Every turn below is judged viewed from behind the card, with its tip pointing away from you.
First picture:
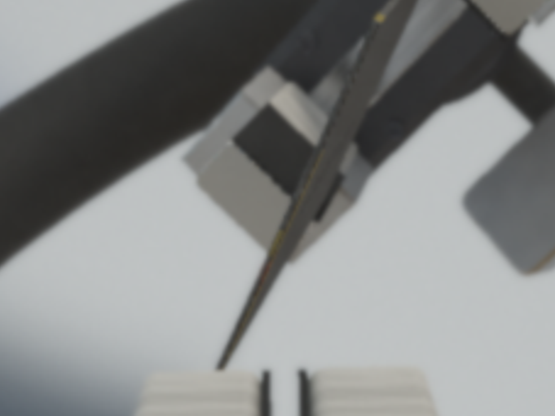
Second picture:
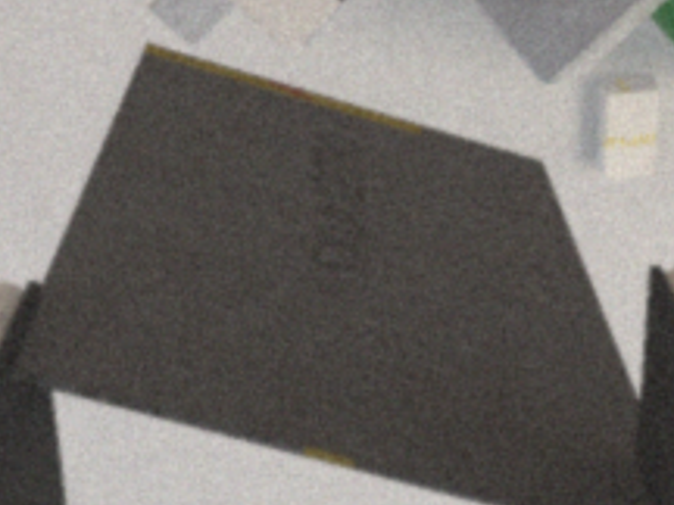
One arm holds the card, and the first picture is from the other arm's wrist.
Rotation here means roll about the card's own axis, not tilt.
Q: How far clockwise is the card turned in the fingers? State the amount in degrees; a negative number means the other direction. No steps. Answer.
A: 19
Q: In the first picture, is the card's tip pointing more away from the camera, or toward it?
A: toward
